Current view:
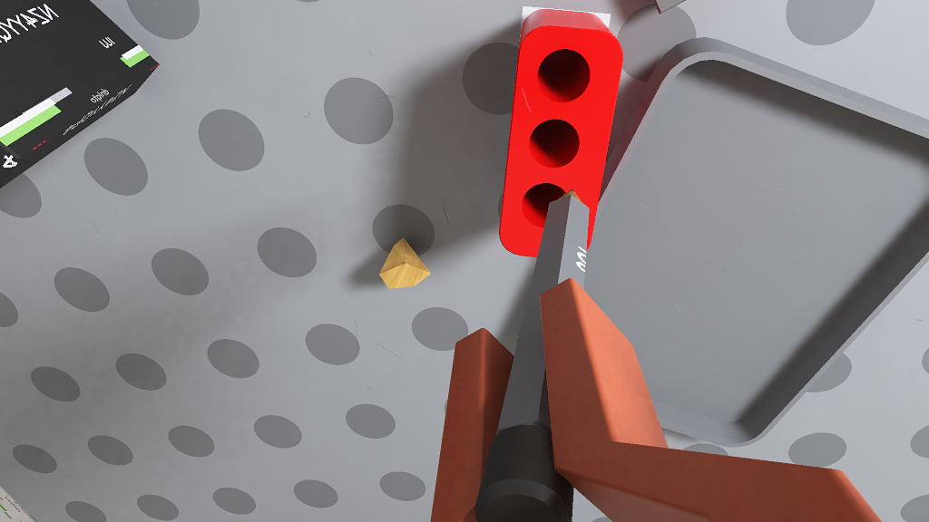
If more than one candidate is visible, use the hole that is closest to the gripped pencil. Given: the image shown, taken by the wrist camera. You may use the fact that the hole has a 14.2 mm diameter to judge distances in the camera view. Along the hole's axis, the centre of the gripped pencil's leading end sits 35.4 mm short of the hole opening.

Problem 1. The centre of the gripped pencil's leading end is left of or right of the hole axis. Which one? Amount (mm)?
right, 2.8 mm
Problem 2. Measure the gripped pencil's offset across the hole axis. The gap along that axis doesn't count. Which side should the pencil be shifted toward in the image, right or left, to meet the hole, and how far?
Left, 2.8 mm
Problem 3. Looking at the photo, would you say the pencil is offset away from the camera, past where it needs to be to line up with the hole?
Yes
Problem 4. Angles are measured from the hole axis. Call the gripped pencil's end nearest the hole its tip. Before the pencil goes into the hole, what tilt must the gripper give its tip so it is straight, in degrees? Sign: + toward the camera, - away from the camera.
+2.2°
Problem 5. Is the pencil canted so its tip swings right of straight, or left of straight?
Right
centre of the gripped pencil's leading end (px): (571,191)
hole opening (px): (554,143)
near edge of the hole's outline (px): (551,119)
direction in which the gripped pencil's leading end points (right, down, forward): [0.19, -0.41, 0.89]
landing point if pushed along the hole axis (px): (564,148)
